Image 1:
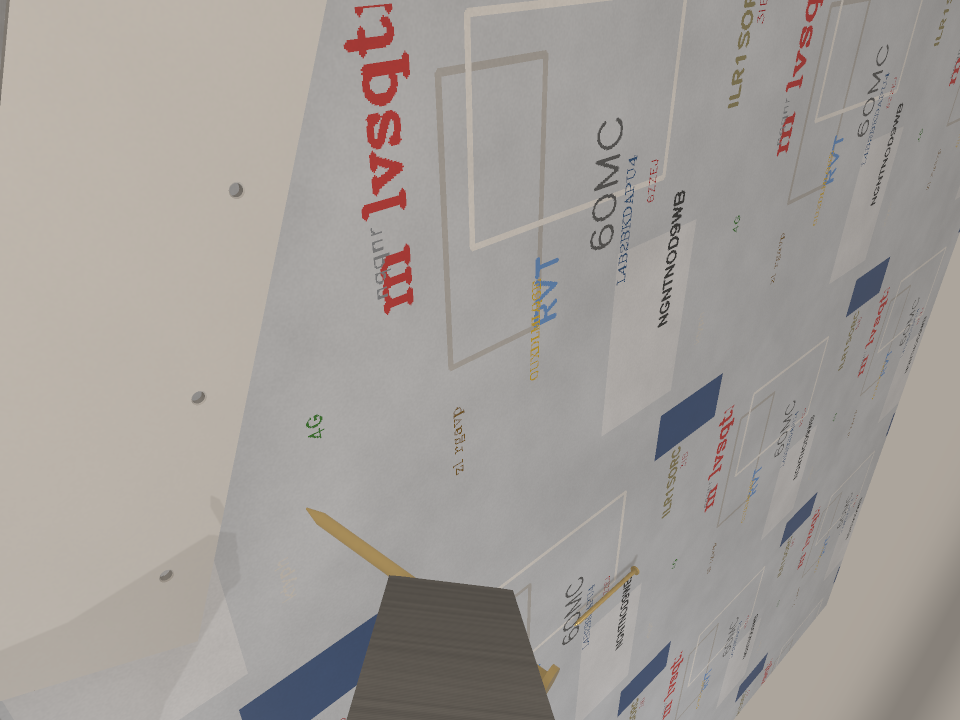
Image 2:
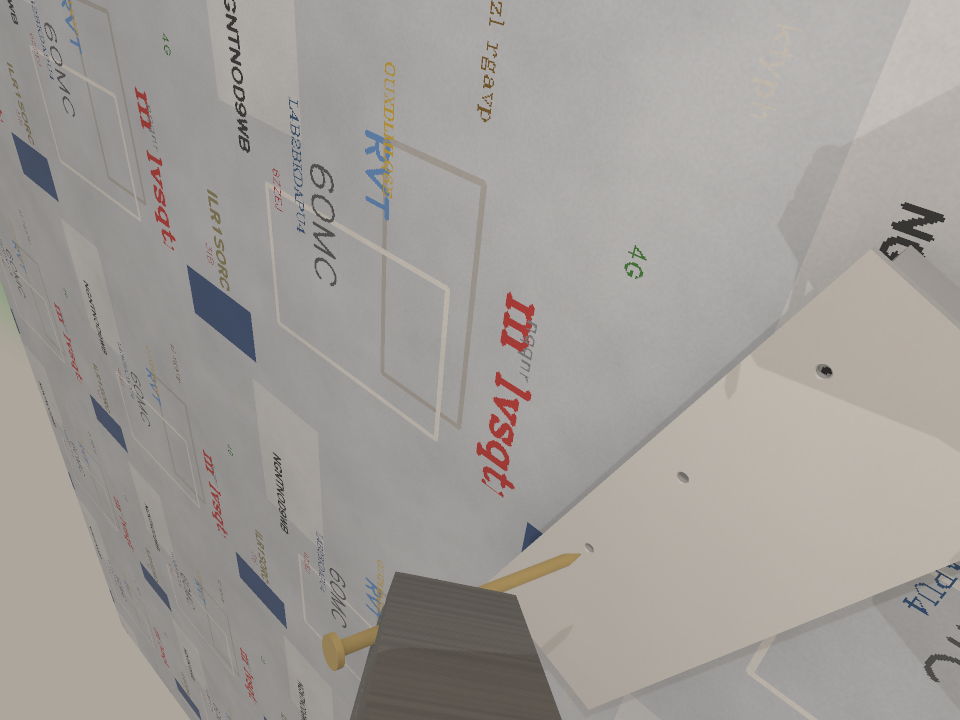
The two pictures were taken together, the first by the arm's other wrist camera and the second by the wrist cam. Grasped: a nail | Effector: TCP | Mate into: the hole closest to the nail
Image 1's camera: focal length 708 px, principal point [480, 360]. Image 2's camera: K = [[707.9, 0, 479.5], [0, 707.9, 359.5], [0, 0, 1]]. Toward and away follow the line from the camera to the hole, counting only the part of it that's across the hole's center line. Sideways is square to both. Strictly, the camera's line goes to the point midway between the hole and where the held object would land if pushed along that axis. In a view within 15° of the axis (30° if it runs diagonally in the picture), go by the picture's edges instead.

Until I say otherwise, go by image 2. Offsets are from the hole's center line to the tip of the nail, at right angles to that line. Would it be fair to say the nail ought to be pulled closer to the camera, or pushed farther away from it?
pushed
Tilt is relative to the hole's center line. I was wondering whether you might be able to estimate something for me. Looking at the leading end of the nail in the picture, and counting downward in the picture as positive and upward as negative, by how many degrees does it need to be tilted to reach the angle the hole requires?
-16°
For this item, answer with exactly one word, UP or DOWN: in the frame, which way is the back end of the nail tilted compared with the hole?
UP
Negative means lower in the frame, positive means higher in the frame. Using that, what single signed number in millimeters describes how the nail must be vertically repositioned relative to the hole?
-2.8 mm
